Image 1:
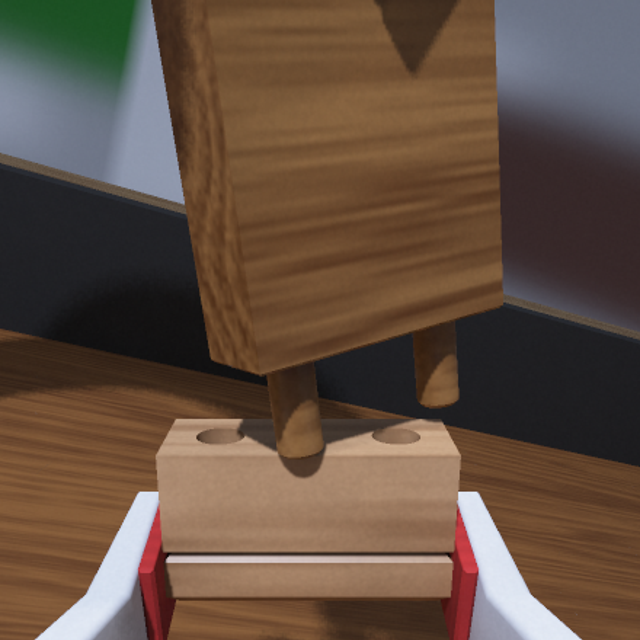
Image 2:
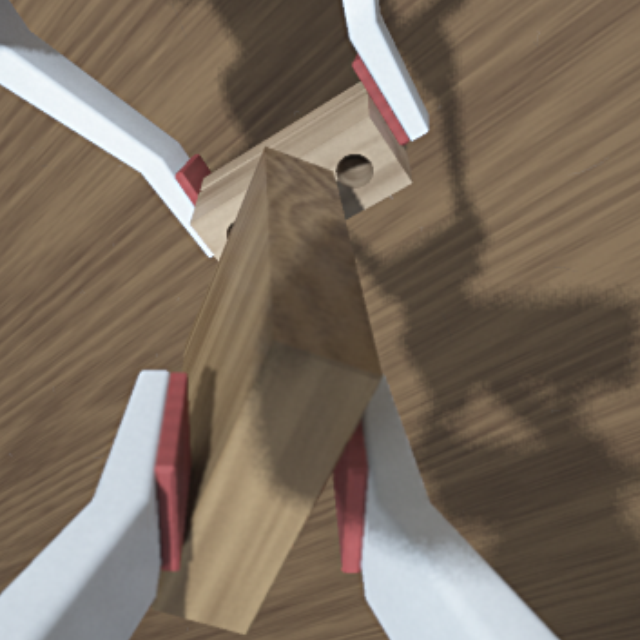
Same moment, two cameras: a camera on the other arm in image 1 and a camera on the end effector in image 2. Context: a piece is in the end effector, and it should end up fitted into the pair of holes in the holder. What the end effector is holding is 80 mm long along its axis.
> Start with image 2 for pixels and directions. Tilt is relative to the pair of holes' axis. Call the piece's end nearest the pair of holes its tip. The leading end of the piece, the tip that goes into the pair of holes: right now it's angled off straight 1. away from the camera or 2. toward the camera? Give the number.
1
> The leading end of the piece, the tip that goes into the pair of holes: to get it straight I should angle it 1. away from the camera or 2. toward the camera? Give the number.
2
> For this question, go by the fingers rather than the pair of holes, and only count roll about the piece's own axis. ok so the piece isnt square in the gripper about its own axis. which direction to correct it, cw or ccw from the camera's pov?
ccw
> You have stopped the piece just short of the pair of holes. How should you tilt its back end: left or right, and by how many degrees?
Left, 5°
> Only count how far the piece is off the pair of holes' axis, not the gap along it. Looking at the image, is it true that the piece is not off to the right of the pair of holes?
Yes
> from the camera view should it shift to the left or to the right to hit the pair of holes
to the right
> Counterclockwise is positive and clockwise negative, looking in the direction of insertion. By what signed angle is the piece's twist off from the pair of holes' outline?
+34°
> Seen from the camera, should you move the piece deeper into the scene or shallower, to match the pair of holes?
Shallower
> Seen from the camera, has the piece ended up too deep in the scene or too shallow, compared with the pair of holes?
Too deep
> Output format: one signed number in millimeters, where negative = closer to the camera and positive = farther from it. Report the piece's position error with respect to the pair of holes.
6.1
